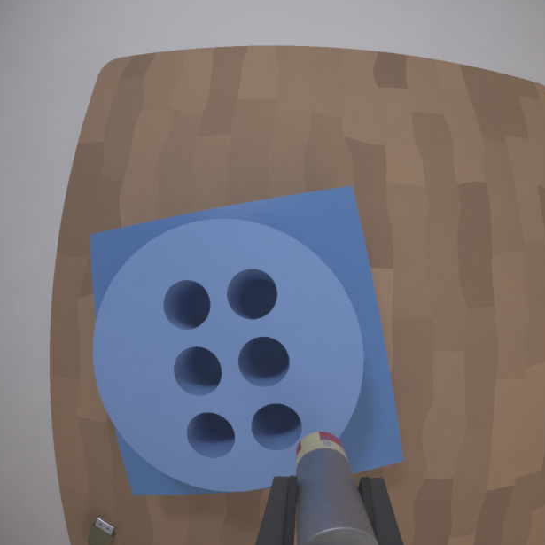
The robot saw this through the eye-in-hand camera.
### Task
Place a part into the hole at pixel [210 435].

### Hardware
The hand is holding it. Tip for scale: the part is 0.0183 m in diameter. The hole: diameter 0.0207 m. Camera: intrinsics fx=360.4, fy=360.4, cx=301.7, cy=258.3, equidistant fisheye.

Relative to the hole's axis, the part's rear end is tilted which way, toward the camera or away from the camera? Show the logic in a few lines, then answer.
Tip at (319, 452)
50 mm back along its center line: (332, 524)
If it were straight, that would be at (334, 517)
The difference has a component of 7.5 px away from the camera
At about 3.21 px/mm, that's 7.5 / 3.21 = 2.3 mm
Its rear end leans asin(2.3 / 50) = 3° that way, so its tip points toward the camera
=> Away
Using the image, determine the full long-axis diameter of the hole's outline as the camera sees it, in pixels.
50
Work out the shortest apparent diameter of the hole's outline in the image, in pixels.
44
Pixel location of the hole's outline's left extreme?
(187, 428)
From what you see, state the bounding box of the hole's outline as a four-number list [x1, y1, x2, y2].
[186, 412, 234, 458]
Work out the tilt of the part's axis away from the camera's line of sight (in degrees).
24
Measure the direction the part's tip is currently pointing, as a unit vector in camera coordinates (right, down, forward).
[-0.02, 0.13, 0.99]
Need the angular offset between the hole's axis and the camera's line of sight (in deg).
22
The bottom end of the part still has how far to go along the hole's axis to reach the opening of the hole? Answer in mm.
11.0 mm
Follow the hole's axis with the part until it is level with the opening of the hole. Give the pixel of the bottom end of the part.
(317, 443)
